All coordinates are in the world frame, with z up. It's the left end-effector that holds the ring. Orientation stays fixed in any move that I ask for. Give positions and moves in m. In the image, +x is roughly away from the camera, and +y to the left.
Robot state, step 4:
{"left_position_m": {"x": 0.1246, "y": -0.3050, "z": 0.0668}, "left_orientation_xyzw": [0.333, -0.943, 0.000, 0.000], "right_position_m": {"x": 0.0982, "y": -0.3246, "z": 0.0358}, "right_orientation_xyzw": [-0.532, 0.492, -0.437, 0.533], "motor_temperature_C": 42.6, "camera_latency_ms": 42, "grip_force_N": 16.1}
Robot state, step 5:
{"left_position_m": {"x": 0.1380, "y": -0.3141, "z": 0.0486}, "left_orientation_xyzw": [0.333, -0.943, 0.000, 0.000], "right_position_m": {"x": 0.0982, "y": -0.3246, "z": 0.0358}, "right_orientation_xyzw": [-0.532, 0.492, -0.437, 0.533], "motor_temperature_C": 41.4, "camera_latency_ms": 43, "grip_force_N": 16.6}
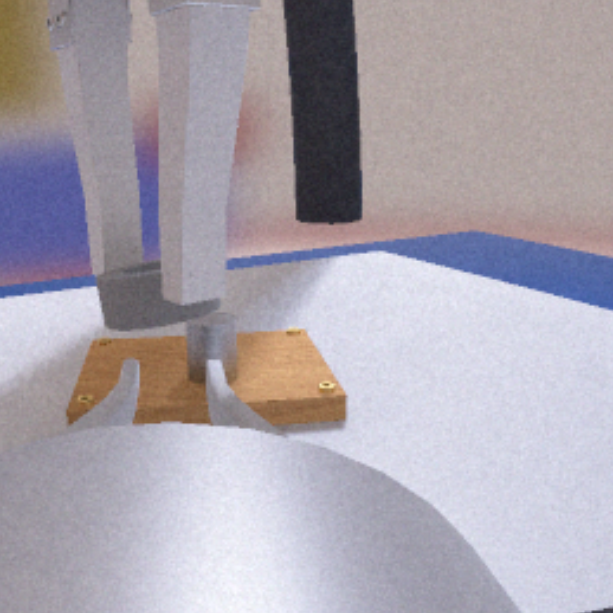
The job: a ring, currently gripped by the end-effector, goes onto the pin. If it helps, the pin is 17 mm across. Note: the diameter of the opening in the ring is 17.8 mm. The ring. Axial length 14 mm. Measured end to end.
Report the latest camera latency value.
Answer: 43 ms
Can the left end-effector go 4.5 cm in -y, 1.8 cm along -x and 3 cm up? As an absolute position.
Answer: {"x": 0.1200, "y": -0.3591, "z": 0.0786}
